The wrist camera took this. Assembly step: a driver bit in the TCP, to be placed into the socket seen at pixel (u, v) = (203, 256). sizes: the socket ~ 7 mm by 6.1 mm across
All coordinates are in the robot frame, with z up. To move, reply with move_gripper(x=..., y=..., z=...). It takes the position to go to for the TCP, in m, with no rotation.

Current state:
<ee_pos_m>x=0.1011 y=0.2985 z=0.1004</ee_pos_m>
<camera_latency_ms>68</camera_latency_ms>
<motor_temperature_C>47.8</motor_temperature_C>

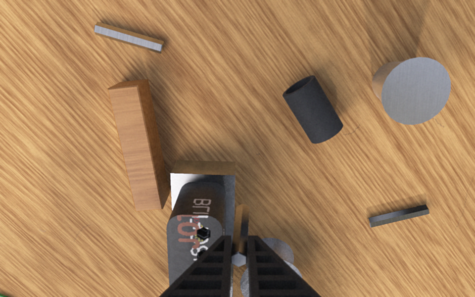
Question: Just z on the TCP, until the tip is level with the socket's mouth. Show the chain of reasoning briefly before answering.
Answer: Now at x=0.1011 y=0.2985 z=0.1004
Move by x=0.0000 y=0.0000 z=-0.0003
x: 0.1011 + 0.0000 = 0.1011
y: 0.2985 + 0.0000 = 0.2985
z: 0.1004 - 0.0003 = 0.1001
Final answer: move_gripper(x=0.1011, y=0.2985, z=0.1001)
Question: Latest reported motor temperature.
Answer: 47.8 C
